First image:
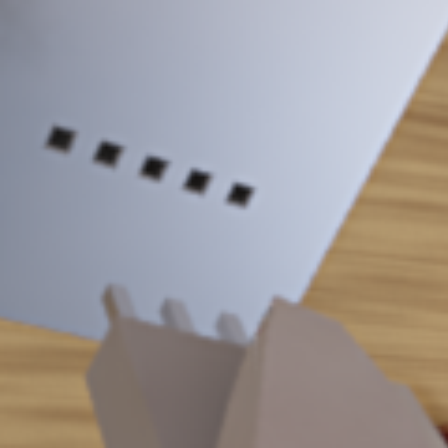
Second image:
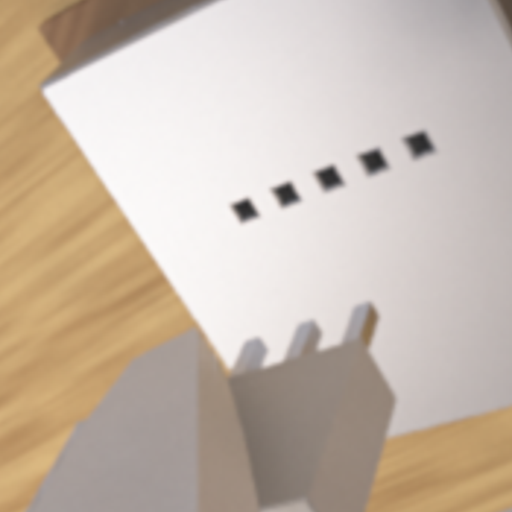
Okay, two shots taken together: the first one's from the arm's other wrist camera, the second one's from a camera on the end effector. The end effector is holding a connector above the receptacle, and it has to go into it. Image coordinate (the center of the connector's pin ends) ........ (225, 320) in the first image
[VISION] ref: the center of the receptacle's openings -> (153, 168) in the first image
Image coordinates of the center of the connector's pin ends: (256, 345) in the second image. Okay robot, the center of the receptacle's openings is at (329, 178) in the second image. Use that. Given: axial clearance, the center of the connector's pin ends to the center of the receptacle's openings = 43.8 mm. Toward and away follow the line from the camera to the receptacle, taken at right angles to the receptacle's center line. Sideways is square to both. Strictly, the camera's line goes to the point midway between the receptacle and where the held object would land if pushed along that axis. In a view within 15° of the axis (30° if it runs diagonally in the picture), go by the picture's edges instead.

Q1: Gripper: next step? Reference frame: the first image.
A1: It's lined up and straight, so push it straight in.
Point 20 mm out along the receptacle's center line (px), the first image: (183, 230)
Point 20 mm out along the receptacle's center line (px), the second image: (299, 246)
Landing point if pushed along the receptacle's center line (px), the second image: (329, 177)
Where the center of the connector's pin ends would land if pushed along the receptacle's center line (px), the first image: (152, 169)
